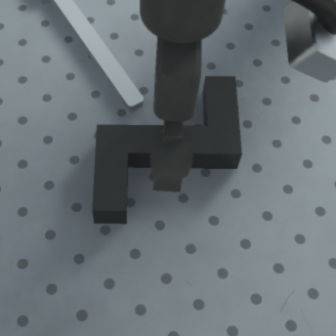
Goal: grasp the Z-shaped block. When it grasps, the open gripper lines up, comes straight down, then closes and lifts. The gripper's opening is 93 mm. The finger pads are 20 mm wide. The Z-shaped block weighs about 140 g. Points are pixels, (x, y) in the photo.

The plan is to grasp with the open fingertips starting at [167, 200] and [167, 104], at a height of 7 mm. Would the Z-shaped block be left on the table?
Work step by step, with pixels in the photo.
Way in: clear.
The fingers overlap it by 19 mm from their tips.
Width at the pads: 26 mm
Once gripped, the pads press on it head-on.
Weight: about 140 g
Center of mass: [167, 146], 0 mm horizontally from the middle of where it's gripped
The pads can hold that.
Answer: No
